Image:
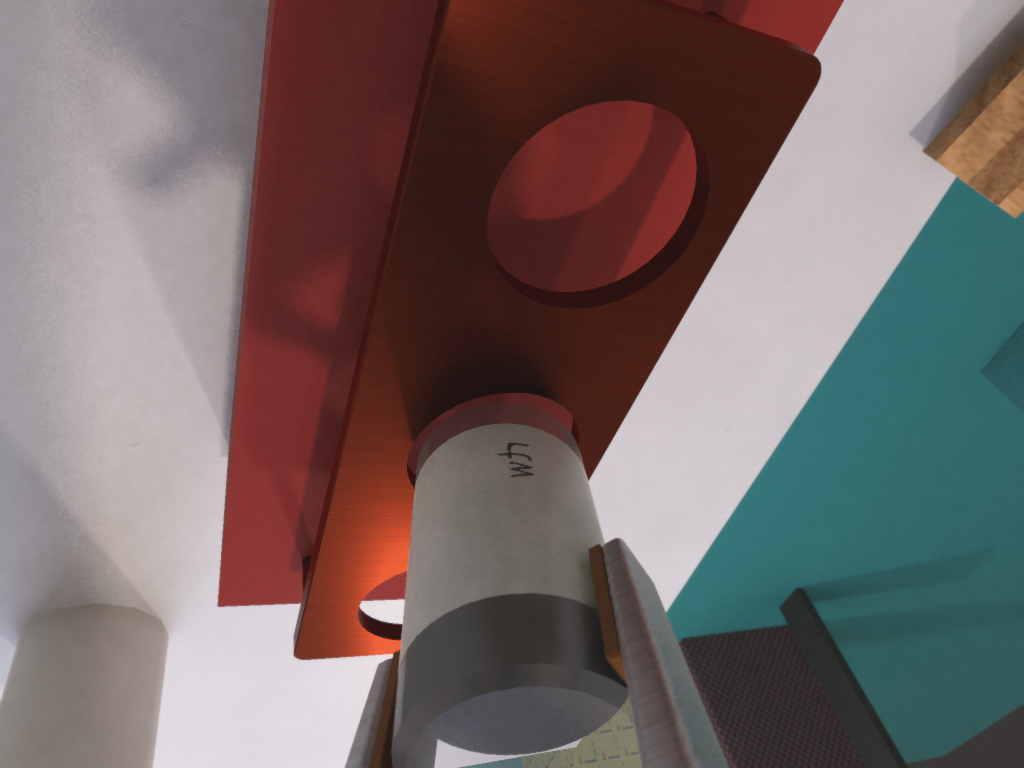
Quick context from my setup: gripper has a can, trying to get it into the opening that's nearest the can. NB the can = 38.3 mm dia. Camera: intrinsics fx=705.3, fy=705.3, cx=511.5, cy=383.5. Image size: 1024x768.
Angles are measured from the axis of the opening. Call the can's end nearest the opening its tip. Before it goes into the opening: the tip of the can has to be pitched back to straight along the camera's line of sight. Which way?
Toward the lens
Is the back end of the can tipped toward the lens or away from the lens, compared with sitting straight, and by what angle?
Toward the lens, 16.8°
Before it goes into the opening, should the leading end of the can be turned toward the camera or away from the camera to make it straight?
toward
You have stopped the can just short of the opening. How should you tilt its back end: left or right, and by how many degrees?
Right, 6.3°
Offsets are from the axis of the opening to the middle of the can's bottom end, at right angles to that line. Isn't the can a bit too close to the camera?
Yes
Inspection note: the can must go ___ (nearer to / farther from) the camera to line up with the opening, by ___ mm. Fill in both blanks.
Farther from, 1.9 mm
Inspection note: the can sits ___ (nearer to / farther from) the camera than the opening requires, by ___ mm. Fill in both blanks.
Nearer to, 1.9 mm
